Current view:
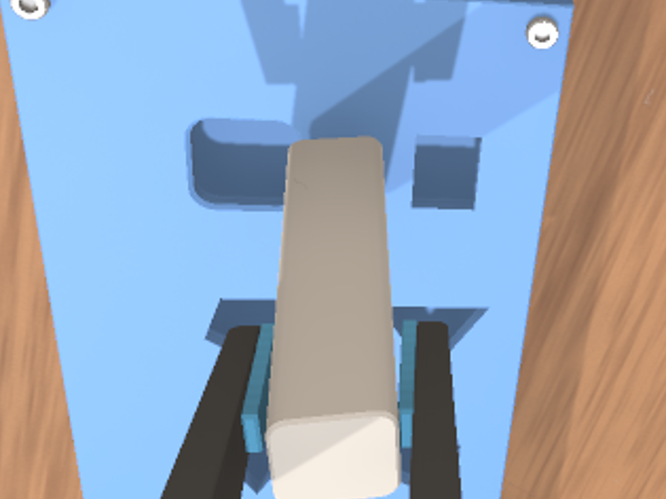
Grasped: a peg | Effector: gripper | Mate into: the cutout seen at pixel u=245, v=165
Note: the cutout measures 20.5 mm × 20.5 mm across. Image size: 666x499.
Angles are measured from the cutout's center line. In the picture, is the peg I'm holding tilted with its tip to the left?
Yes
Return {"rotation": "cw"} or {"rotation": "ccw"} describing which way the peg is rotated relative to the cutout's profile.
{"rotation": "ccw"}
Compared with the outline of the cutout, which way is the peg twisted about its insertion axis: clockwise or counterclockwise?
It's twisted counterclockwise.
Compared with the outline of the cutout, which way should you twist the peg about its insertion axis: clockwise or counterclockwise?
Twist it clockwise.
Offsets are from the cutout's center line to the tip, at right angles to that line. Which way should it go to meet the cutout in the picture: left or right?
Left
